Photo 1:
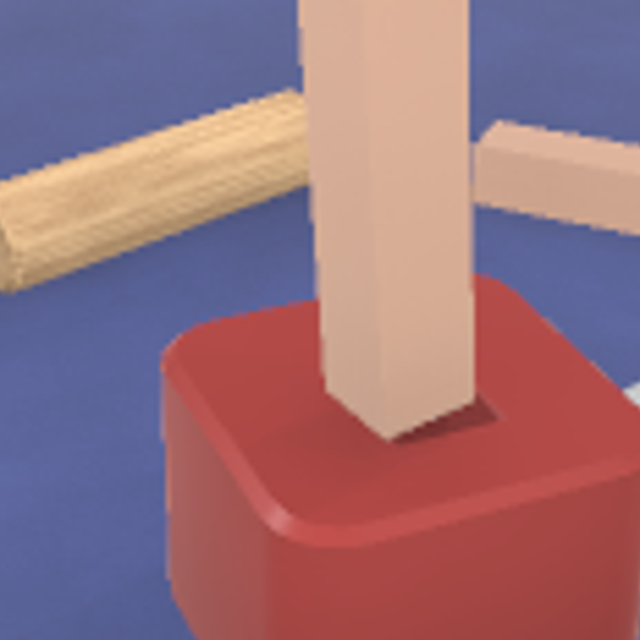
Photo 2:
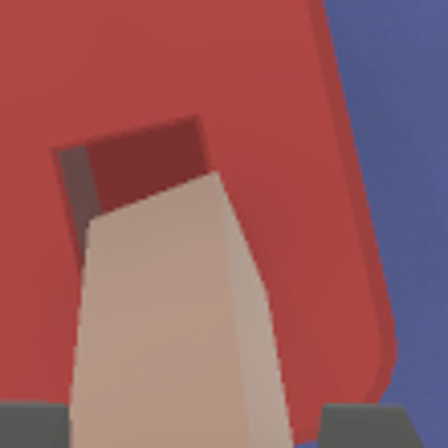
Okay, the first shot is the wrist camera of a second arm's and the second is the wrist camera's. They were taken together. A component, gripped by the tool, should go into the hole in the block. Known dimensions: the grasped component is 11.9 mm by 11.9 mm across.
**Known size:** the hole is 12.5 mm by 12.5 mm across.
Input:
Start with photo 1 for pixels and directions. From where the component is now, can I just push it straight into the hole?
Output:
No. Swing the component's rear end 4° to the right and 2° away from the viewer, pivoting on its tip. Twist it 9° clockwise, as seen from its rear end. Shift the component 3 mm to the right and 4 mm away from the viewer. Then slide it straight in.
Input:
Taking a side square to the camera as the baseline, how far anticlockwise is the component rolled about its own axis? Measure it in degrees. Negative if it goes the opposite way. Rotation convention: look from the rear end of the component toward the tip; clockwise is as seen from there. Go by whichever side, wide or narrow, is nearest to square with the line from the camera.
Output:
33
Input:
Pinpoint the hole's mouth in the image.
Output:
(427, 401)
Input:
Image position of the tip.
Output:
(399, 398)
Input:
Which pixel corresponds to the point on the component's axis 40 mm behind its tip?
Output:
(384, 70)
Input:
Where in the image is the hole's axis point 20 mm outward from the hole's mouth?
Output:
(434, 247)
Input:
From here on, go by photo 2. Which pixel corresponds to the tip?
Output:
(178, 256)
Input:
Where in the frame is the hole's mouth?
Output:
(142, 205)
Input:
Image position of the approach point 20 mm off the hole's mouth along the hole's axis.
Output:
(136, 246)
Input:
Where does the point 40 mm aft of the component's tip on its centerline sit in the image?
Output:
(184, 402)
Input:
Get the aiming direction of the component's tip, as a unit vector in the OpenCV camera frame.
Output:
[-0.04, -0.15, 0.99]
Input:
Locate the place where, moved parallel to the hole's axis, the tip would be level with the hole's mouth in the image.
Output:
(178, 250)
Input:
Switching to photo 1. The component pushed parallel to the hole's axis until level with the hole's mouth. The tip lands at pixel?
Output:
(398, 420)
